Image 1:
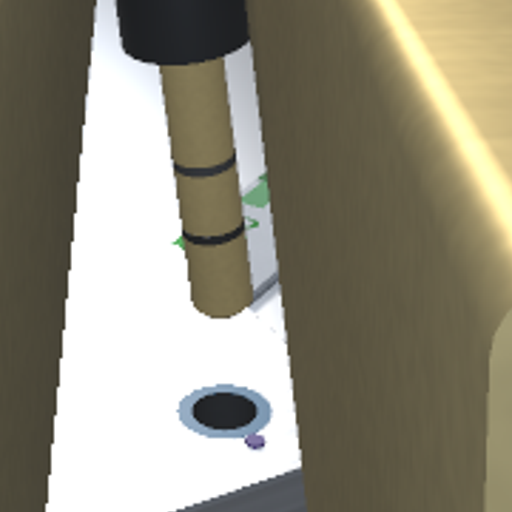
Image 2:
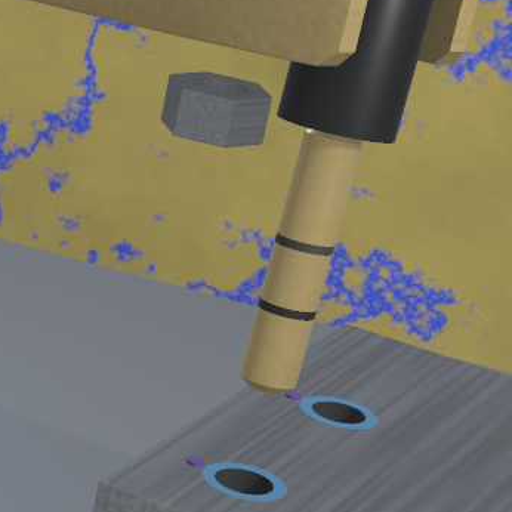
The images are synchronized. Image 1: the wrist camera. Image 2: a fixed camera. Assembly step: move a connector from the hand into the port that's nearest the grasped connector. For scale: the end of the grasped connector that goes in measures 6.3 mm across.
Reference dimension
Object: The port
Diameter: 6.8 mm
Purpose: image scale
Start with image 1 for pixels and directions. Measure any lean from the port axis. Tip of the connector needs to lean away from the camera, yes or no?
No
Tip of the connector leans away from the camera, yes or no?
Yes
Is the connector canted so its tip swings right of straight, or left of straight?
Right
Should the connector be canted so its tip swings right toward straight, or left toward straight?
Left
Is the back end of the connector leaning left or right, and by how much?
Left, 6°
